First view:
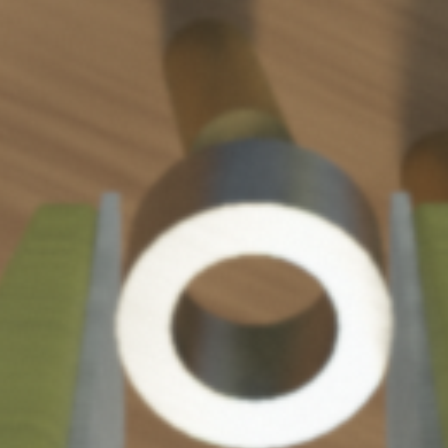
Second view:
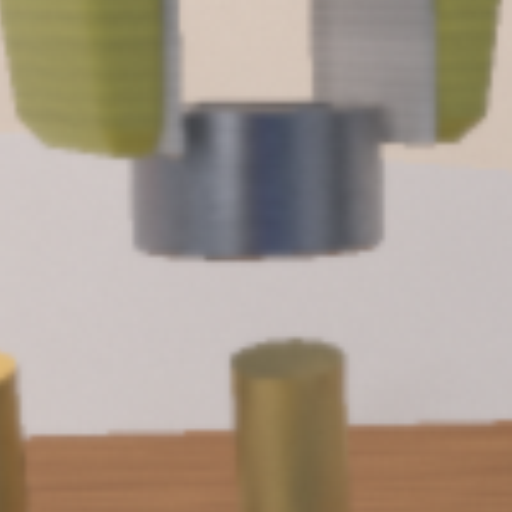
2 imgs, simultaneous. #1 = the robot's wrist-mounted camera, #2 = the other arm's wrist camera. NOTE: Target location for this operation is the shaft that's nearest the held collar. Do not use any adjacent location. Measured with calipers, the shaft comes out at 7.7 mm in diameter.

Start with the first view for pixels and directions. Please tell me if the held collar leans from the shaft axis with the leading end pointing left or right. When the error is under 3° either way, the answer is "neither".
right
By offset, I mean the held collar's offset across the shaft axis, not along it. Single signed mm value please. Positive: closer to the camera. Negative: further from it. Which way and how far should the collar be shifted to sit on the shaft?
4
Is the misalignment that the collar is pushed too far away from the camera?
Yes
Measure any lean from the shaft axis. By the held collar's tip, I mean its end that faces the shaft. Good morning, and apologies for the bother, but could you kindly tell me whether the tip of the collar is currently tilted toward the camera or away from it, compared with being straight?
Toward
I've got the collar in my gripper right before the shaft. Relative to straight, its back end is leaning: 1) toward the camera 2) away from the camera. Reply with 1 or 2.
2
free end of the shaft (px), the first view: (244, 164)
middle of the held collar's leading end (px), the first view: (255, 252)
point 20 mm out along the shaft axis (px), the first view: (278, 261)
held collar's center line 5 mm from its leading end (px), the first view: (255, 290)
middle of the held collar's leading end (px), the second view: (259, 246)
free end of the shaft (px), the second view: (287, 359)
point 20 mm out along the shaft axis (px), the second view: (273, 70)
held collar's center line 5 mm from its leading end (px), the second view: (257, 172)
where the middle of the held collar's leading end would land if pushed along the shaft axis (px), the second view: (264, 341)
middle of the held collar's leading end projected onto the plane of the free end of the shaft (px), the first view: (244, 219)
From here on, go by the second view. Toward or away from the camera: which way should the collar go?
Toward the camera
